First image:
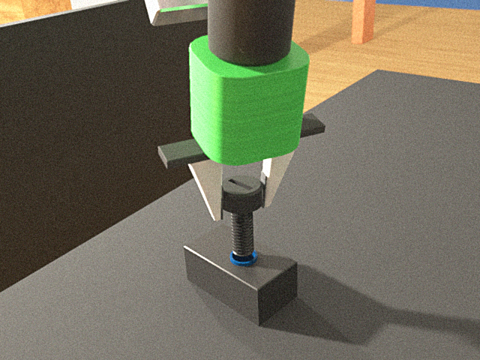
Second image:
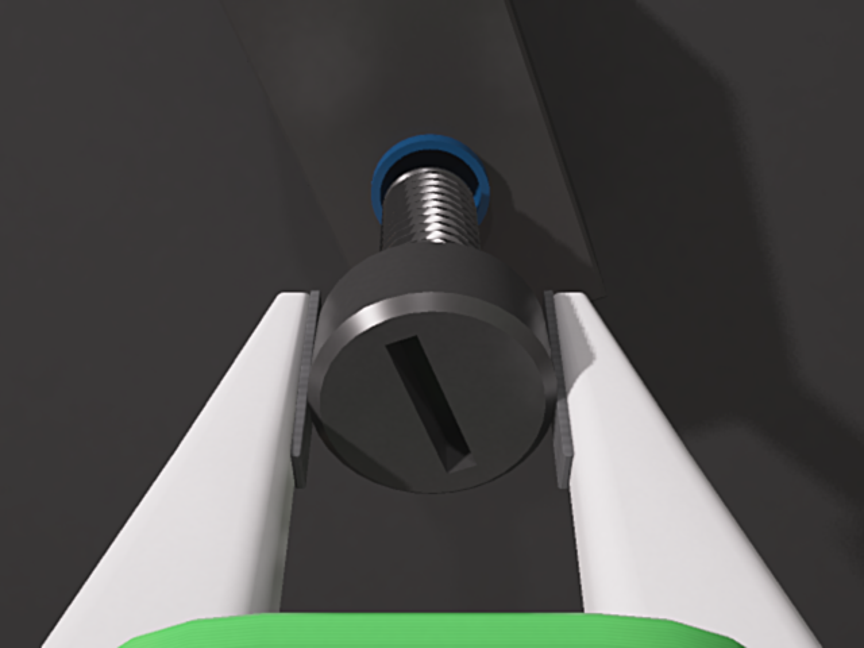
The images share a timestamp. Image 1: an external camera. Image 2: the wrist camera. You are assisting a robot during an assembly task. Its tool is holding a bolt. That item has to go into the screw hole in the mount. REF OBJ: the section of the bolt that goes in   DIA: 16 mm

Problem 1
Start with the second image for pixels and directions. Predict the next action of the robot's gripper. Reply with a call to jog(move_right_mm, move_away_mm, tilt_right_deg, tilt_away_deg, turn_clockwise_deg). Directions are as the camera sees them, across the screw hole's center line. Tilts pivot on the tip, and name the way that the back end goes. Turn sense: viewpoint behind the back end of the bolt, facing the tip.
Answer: jog(0.2, -0.4, -1, 0, 0)
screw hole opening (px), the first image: (243, 255)
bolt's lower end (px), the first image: (243, 250)
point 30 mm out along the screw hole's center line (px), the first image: (241, 220)
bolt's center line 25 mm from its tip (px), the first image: (242, 221)
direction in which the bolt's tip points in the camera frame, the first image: [0.04, 0.88, 0.46]
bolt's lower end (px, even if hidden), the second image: (429, 209)
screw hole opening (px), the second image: (430, 196)
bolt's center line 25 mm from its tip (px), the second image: (430, 284)
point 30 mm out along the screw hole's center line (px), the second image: (430, 285)
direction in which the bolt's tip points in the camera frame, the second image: [-0.01, -0.53, 0.85]
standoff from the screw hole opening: 4.2 mm
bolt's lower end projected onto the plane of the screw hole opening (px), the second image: (429, 198)
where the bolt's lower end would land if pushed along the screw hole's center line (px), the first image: (243, 255)
